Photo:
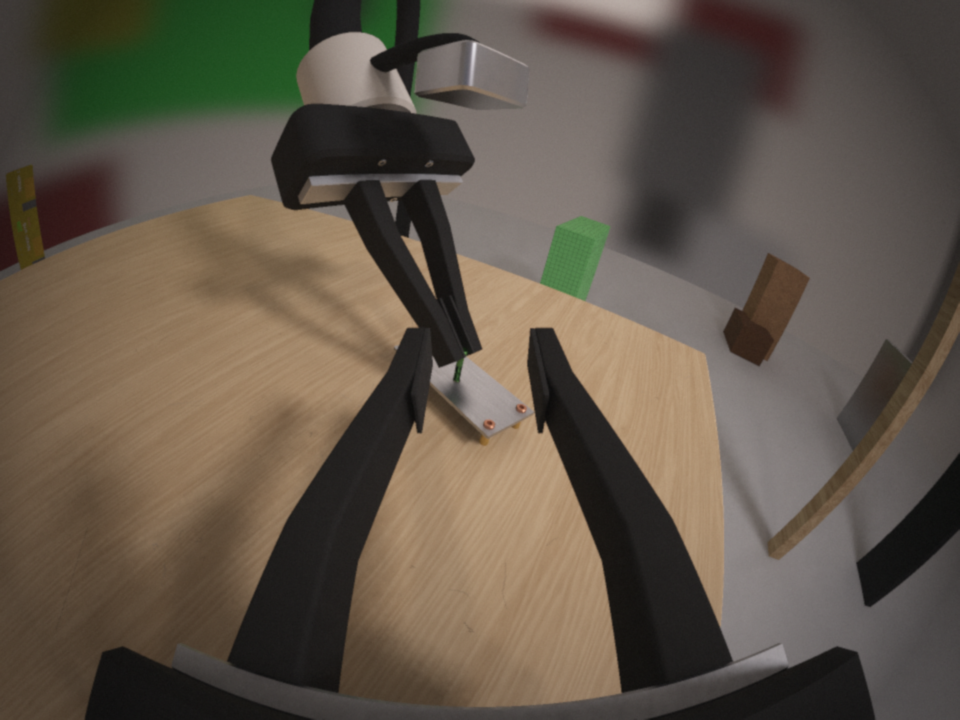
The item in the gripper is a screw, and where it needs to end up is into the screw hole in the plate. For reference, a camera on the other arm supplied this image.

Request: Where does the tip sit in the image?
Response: (456, 379)
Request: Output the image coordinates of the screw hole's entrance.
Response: (456, 380)
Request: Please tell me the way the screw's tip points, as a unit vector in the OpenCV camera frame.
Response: [-0.20, 0.82, 0.54]
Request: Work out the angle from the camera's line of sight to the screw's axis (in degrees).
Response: 53 degrees
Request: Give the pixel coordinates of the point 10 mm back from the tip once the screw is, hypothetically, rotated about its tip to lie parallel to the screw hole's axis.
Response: (459, 365)
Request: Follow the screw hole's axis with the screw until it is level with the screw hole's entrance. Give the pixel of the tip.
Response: (456, 379)
